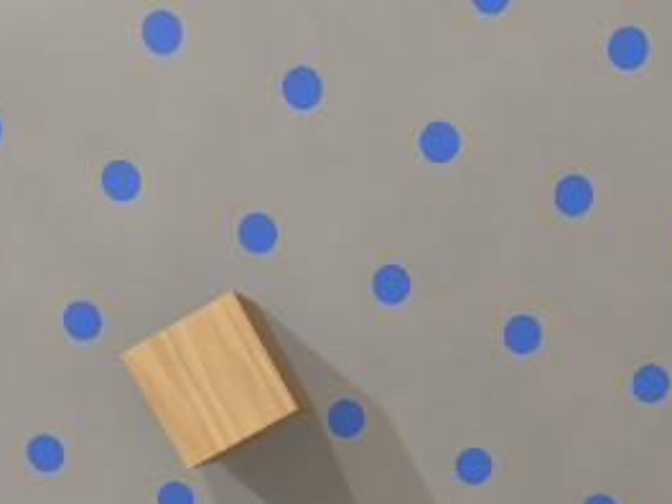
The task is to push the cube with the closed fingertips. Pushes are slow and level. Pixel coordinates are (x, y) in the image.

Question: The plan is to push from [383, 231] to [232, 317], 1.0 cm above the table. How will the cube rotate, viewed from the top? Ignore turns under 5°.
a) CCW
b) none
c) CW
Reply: a
